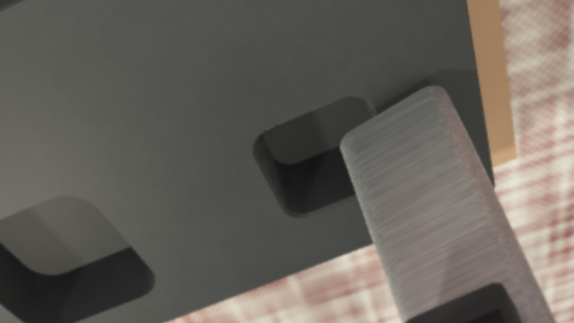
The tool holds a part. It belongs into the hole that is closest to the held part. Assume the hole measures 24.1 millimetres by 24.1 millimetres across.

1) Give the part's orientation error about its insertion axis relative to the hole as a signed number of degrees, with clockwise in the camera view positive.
-12°
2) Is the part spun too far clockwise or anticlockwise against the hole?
anticlockwise
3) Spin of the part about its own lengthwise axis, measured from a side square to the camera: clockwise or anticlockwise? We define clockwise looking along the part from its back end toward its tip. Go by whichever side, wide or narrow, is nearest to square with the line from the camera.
Anticlockwise
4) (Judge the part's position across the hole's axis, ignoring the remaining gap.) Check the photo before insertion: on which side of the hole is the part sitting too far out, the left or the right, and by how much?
The right, 16.4 mm
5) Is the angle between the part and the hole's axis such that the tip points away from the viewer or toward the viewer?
Toward
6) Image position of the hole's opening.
(326, 161)
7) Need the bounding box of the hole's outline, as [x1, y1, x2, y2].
[248, 91, 395, 221]
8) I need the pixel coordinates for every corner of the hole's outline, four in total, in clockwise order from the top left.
(248, 139), (365, 91), (395, 181), (292, 221)
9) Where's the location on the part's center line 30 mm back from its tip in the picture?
(456, 265)
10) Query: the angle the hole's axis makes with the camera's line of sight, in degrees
40°
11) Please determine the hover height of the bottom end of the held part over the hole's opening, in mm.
3.3 mm
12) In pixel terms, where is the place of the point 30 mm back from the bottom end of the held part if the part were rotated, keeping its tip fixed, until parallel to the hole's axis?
(452, 251)
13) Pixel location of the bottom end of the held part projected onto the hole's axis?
(329, 172)
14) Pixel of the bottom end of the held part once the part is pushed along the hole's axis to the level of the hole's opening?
(402, 134)
